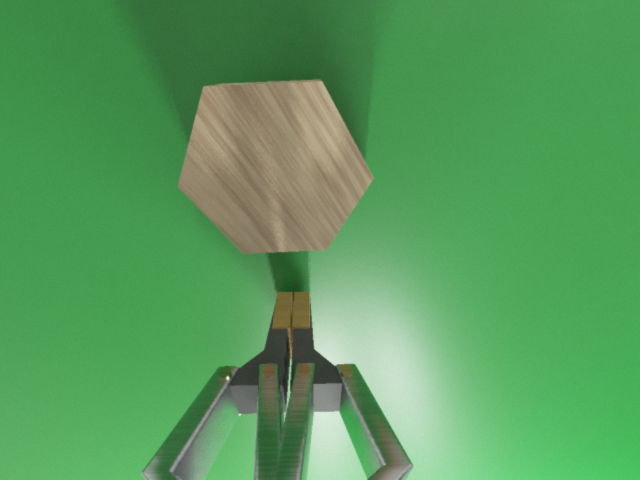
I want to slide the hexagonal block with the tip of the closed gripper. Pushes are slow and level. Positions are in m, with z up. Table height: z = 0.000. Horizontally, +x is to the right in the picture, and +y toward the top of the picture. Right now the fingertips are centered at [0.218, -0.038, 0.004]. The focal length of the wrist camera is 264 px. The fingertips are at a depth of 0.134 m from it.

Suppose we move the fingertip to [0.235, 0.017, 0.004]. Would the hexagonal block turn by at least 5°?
Yes
